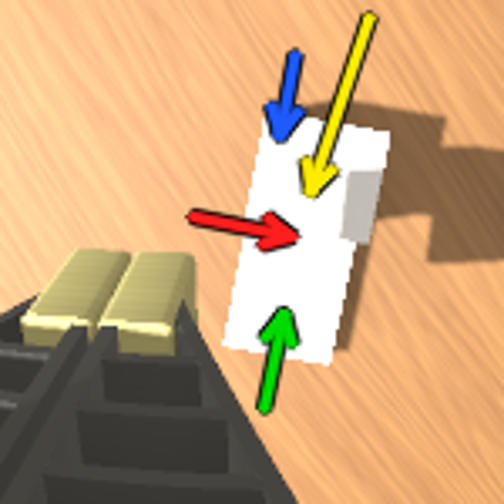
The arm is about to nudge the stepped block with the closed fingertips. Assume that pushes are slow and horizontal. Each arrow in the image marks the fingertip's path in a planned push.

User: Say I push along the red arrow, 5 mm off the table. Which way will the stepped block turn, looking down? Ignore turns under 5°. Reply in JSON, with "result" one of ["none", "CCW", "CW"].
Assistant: {"result": "CCW"}
